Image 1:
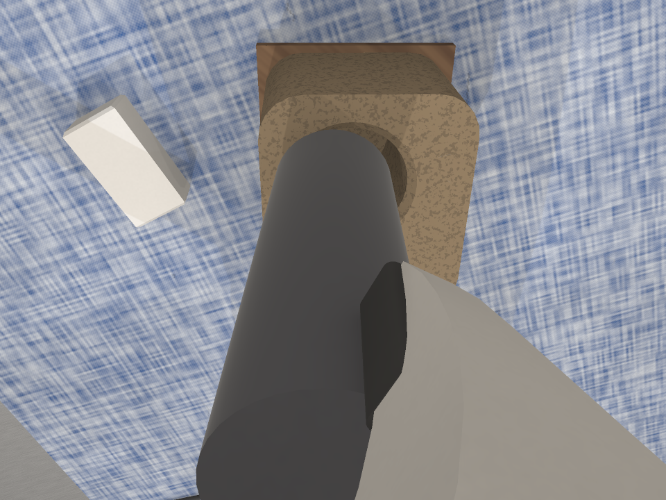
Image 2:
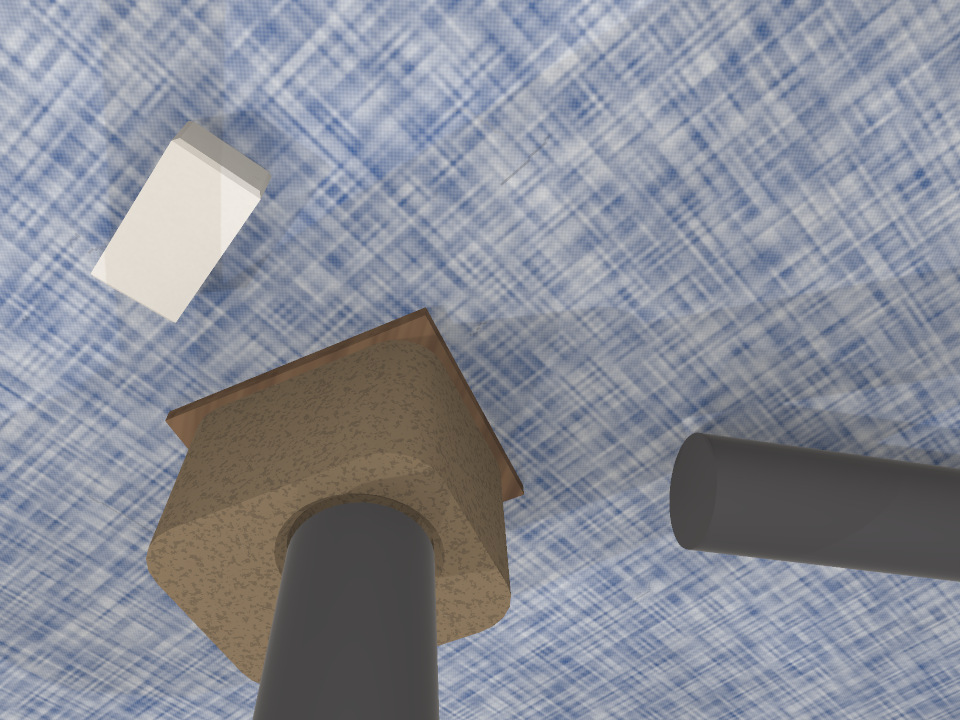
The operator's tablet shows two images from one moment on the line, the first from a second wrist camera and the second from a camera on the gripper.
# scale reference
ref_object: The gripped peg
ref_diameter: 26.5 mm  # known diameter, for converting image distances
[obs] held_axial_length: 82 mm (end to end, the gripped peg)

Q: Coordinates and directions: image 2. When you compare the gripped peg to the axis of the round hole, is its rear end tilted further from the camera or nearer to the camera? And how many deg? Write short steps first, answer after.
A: Tip at (361, 561)
30 mm back along its center line: (349, 698)
If it were straight, that would be at (344, 710)
The difference has a component of 11.4 px nearer to the camera
At about 4.16 px/mm, that's 11.4 / 4.16 = 2.7 mm
Its rear end leans asin(2.7 / 30) = 5° that way, so its tip points further from the camera
=> nearer, 5 degrees

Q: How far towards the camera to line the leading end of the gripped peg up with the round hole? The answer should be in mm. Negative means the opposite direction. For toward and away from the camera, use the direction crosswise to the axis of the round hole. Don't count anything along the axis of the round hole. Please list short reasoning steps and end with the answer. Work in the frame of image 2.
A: Image 2: tip at (361, 561), round hole at (360, 557)
Image 1: tip at (333, 186), round hole at (350, 186)
Let g be the gap along the axis, d the offset away from image 2's camera, and s the offset to the right in image 2
s ≈ 0.3 mm
In image 2 it looks 0.8 mm out along the axis: 0.72 g + 0.69 d = 0.8
In image 1 it looks -3.9 mm across the axis (right is positive): 0.72 d + 0.69 s = -3.9
Solving: g = 6.6 mm, d = -5.7 mm
=> -5.7

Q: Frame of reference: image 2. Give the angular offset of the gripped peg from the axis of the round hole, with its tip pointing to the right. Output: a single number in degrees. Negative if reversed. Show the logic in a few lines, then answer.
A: Tip at (361, 561)
30 mm back along its center line: (349, 698)
If it were straight, that would be at (344, 710)
The difference has a component of 3.5 px to the right
At about 6.75 px/mm, that's 3.5 / 6.75 = 0.5 mm
Its rear end leans asin(0.5 / 30) = 1° that way, so its tip points to the left
=> -1
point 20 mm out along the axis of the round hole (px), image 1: (358, 228)
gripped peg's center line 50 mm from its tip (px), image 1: (329, 311)
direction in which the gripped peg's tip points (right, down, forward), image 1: [0.01, -0.47, 0.88]
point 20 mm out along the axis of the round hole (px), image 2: (350, 644)
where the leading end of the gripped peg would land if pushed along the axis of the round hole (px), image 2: (364, 536)
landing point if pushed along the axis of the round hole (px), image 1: (331, 174)

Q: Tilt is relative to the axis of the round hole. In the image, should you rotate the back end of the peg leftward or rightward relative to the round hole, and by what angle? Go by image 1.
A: Rightward, 3°

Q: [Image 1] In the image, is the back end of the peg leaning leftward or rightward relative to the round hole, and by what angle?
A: Leftward, 3°
